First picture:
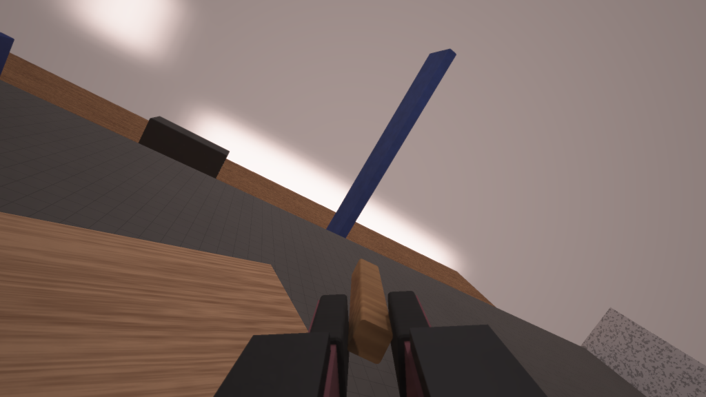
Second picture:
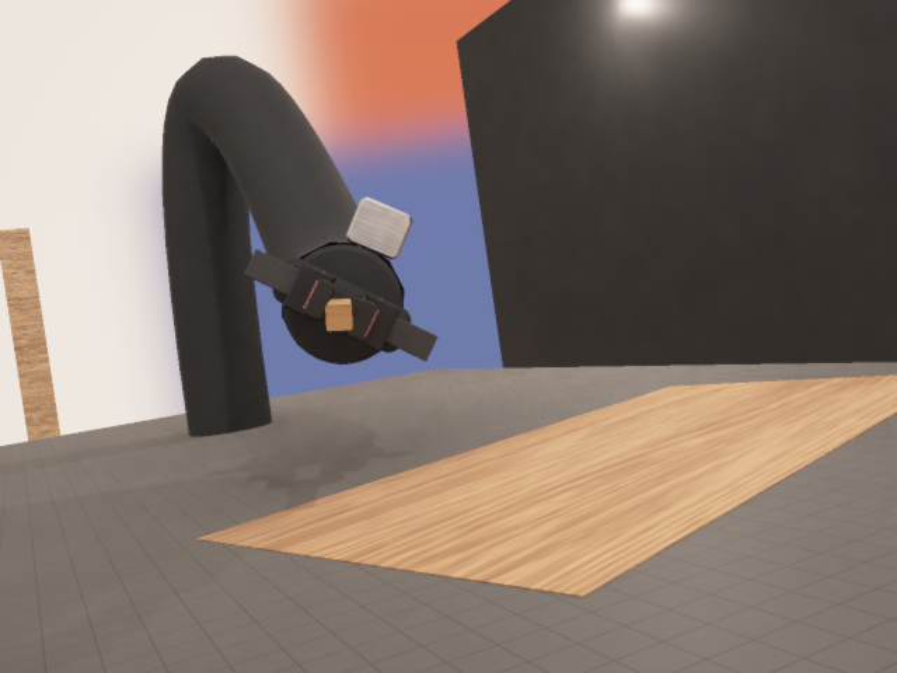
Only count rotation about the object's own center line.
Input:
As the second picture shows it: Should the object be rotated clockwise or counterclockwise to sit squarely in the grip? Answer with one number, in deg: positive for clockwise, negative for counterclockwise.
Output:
29

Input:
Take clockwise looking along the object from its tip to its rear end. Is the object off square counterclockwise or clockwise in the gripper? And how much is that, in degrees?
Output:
29° counterclockwise
